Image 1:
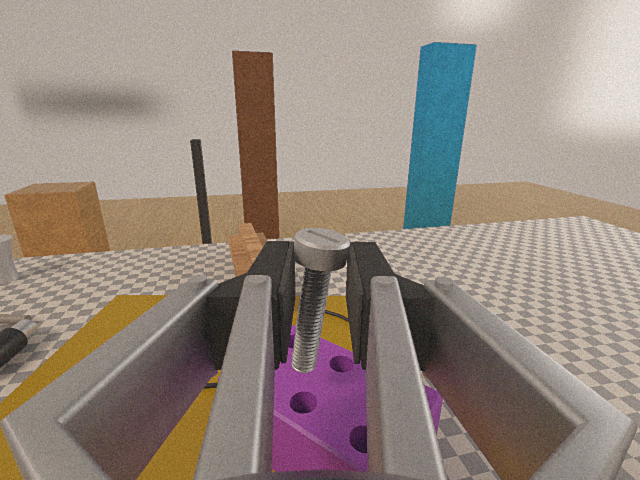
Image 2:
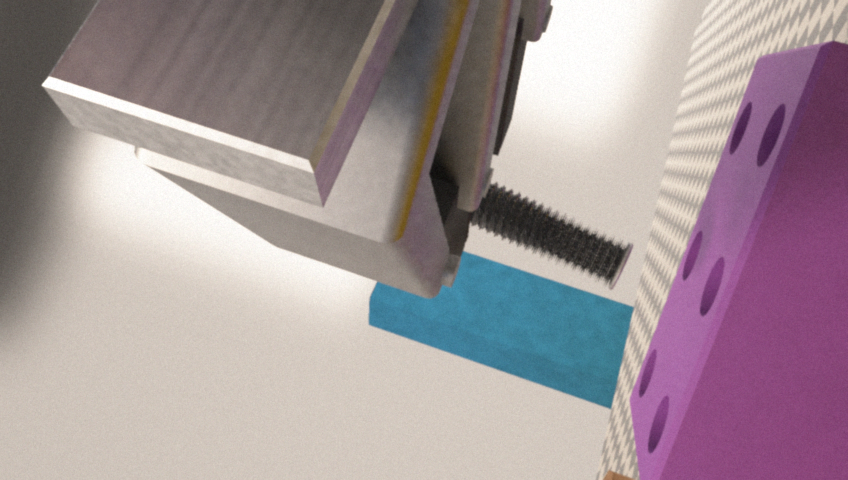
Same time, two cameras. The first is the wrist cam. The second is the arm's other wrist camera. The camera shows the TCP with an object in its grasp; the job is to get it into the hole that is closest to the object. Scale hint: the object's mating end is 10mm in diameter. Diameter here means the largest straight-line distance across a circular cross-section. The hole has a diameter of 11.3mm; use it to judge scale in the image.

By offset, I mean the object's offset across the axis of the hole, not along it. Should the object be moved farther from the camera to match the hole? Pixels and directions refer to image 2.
No
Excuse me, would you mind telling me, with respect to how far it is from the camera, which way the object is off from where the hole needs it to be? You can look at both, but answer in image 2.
Too far from the camera
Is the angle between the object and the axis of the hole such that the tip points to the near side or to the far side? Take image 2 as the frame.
Near side
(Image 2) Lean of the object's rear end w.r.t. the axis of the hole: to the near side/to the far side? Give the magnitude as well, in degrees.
Far side, 3 deg
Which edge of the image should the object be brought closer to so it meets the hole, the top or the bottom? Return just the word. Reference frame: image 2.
top
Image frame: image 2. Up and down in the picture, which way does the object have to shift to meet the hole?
Up
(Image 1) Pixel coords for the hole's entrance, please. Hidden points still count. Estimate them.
(303, 402)
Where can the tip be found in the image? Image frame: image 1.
(303, 364)
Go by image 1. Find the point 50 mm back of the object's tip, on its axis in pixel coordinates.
(320, 249)
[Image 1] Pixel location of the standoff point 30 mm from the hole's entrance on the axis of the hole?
(302, 340)
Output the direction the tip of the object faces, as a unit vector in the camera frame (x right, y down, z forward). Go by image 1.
[-0.14, 0.93, 0.35]
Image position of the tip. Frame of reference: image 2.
(622, 267)
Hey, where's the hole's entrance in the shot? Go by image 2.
(711, 286)
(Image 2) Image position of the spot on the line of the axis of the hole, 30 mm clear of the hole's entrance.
(550, 235)
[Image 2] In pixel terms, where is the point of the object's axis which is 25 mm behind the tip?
(501, 211)
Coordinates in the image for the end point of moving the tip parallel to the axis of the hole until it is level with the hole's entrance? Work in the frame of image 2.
(705, 293)
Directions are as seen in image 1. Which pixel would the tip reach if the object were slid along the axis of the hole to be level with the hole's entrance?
(303, 395)
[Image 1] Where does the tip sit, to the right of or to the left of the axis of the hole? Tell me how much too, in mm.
Right, 0.1 mm
